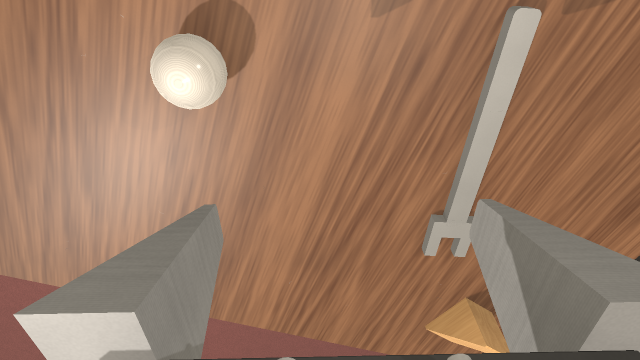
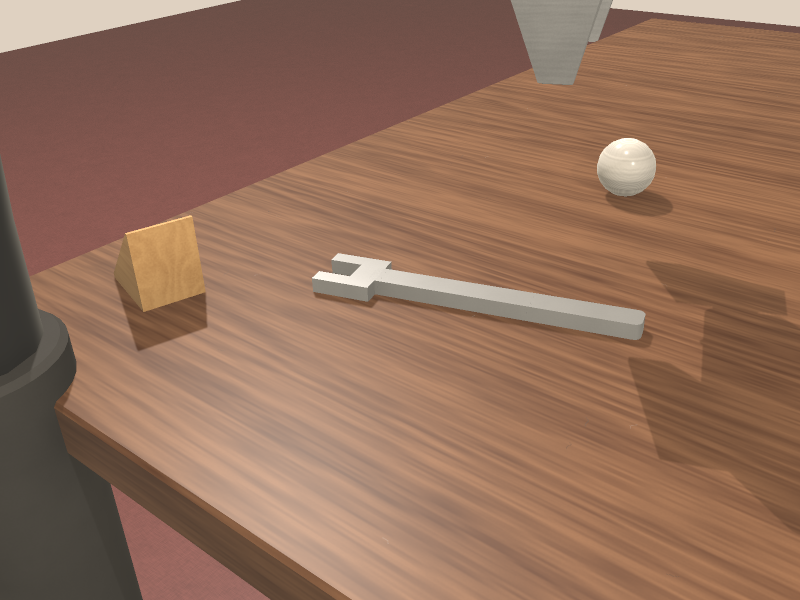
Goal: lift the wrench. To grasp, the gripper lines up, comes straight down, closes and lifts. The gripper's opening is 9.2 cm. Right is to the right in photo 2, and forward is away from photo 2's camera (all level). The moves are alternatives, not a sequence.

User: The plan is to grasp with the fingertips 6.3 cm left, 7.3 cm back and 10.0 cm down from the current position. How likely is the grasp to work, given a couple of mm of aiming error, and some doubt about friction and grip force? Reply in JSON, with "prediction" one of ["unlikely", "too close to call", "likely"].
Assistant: {"prediction": "likely"}

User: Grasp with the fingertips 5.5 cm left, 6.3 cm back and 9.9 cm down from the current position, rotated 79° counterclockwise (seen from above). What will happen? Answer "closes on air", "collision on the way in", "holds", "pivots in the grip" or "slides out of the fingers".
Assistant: collision on the way in

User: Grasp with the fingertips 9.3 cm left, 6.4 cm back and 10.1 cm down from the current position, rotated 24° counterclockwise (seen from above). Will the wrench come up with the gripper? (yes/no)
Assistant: yes

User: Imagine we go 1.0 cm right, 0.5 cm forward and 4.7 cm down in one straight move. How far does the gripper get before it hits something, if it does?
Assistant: All the way

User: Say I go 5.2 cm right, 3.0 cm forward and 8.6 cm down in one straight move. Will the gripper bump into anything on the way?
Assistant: Yes

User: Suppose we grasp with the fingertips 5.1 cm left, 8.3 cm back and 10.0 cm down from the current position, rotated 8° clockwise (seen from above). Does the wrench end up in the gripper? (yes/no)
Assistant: yes

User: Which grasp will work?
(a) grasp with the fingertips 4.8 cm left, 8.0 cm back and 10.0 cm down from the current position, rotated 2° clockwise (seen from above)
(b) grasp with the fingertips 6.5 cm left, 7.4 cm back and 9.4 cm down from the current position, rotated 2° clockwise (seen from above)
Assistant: (a)

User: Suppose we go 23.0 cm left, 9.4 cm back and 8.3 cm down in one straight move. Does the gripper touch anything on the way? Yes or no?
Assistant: Yes
